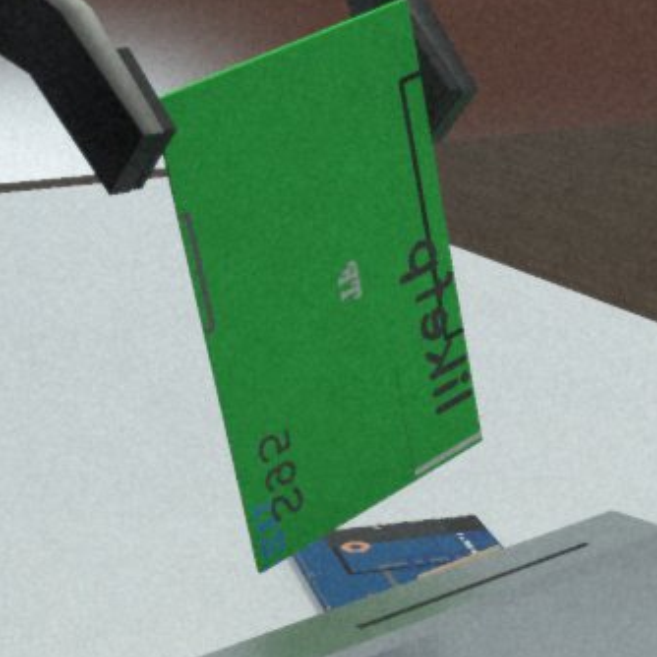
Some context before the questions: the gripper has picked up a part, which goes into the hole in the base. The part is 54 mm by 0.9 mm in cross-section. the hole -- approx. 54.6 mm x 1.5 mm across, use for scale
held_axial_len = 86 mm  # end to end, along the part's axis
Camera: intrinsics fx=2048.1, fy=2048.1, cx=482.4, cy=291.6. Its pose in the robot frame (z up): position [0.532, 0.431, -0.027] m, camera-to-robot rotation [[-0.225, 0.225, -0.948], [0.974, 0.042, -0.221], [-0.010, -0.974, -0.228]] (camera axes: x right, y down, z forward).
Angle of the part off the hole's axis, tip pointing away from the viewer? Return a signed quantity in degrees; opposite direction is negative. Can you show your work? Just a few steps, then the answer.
If it were straight, the part would be seen about 71° from end-on
It's seen about 61° from end-on
Its upper end leans 71 - 61 = 10° toward the viewer, so its tip points away from the viewer
Final answer: 10
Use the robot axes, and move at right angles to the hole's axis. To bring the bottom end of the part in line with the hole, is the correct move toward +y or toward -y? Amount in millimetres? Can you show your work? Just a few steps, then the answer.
Move to the right ≈ 17.9 mm, along [-0.26, 0.97, 0.00]
Move away from the viewer ≈ -19.2 mm, along [-0.97, -0.26, 0.00]
y: 17.9 × 0.97 + -19.2 × -0.26 = 22.4 mm
Final answer: +y, 22.4 mm
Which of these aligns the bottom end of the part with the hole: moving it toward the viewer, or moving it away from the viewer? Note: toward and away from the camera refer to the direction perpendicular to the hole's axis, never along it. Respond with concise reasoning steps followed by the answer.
Tip at [375, 504], hole at [478, 583]
Gap along the axis ≈ 8.0 mm
Pushed straight in, it lands at [376, 546]
Its miss has a component of 39.2 px away from the viewer
Scale that way ≈ 2.04 px/mm
Offset = 39.2 / 2.04 = 19.2 mm
Final answer: toward
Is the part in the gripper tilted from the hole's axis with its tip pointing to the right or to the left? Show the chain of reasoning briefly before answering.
Tip at [375, 504]
50 mm back along its center line: [324, 249]
If it were straight, that would be at [369, 230]
The difference has a component of 42.9 px to the left
At about 5.84 px/mm, that's 42.9 / 5.84 = 7.3 mm
Its upper end leans asin(7.3 / 50) = 8° that way, so its tip points to the right
Final answer: right
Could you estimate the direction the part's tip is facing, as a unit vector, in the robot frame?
[-0.20, 0.10, -0.97]
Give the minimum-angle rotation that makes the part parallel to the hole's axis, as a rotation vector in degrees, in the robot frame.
[-6, -12, 0]
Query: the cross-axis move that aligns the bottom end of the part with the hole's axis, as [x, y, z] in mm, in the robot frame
[14.0, 22.2, 0.0]
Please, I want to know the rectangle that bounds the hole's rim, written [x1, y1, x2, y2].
[359, 543, 587, 627]
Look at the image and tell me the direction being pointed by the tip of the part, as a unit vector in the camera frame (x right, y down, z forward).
[0.15, 0.91, 0.40]
